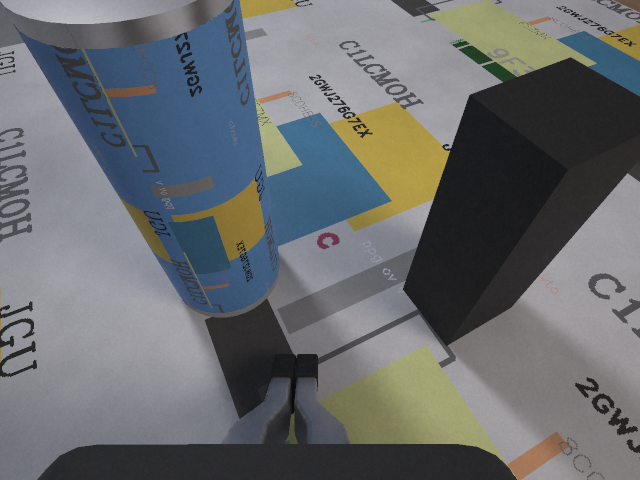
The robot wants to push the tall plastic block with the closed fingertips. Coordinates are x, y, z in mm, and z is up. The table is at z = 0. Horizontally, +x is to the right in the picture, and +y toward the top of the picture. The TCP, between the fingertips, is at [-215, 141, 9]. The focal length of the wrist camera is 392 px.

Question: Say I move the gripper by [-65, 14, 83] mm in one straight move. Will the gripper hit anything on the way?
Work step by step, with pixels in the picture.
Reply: Path of the gripper's tip: [296, 372] to [34, 218]
Height above the table: 9 mm to 92 mm
Nothing is in the way.
Answer: No.
